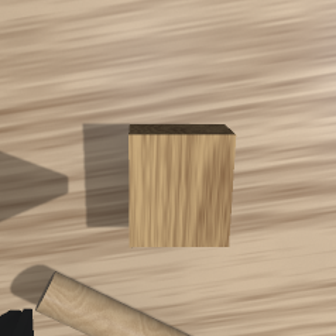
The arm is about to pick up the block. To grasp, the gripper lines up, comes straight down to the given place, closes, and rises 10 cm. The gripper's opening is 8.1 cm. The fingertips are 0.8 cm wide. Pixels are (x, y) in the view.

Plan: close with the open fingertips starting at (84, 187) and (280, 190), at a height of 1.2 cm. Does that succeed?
Yes
